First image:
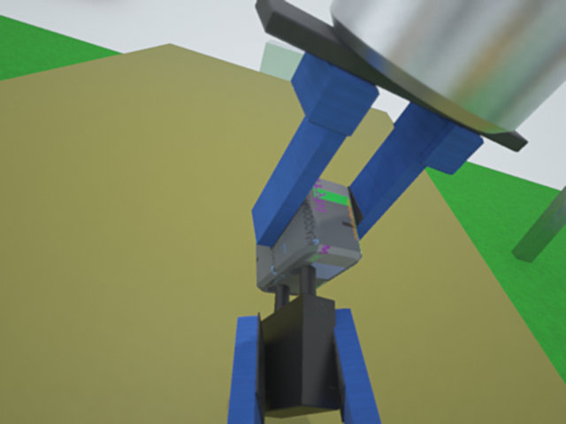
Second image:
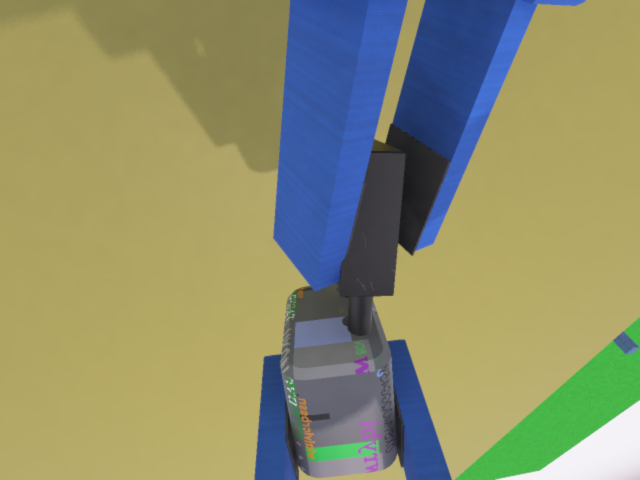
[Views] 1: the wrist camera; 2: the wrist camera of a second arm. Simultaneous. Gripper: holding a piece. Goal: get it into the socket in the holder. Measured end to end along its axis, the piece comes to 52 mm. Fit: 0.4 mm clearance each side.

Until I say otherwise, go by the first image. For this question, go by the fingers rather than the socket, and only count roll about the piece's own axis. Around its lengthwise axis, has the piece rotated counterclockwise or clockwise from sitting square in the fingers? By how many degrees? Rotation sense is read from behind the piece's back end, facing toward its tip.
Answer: 31 degrees clockwise

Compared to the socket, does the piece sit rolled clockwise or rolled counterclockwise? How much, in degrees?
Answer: 1 degree counterclockwise

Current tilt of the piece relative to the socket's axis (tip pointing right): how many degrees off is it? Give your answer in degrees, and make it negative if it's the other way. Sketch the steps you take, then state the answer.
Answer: Tip at (294, 278)
50 mm back along its center line: (290, 406)
If it were straight, that would be at (306, 406)
The difference has a component of 15.2 px left
At about 2.77 px/mm, that's 15.2 / 2.77 = 5.5 mm
Its back end leans asin(5.5 / 50) = 6° that way, so its tip points right
Answer: +6

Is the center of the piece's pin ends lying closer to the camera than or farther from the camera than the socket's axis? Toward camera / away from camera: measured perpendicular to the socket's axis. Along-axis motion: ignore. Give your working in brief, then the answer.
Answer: The first image: tip at (294, 278), socket at (285, 280)
The second image: tip at (353, 310), socket at (349, 303)
Let g be the gap along the axis, d the offset away from the first image's camera, and s the offset to the right in the first image
s ≈ 4.4 mm
In the first image it looks -0.9 mm out along the axis: 0.93 g + 0.36 d - 0.01 s = -0.9
In the second image it looks 1.0 mm across the axis (right is positive): -0.56 d - 0.83 s = 1.0
Solving: g = 2.3 mm, d = -8.3 mm
Answer: Closer

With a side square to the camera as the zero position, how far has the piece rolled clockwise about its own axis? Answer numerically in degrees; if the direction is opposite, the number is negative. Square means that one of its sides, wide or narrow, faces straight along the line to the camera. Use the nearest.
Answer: +28

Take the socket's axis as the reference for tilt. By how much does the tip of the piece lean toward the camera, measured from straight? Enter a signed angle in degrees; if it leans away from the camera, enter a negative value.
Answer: -4°

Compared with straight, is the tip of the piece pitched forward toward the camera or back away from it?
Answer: The tip is pitched back away from the camera.
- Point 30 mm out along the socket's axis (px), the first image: (290, 348)
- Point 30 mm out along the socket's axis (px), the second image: (341, 220)
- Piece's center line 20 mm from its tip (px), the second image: (356, 252)
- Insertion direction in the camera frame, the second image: [0.12, 0.94, 0.32]
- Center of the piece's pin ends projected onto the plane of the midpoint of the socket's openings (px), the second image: (354, 317)
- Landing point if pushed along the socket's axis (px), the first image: (294, 273)

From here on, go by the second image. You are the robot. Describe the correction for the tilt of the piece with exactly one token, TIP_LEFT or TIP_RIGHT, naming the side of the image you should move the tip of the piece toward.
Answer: TIP_RIGHT

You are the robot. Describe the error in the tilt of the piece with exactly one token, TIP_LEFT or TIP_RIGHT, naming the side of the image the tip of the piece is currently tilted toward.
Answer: TIP_LEFT
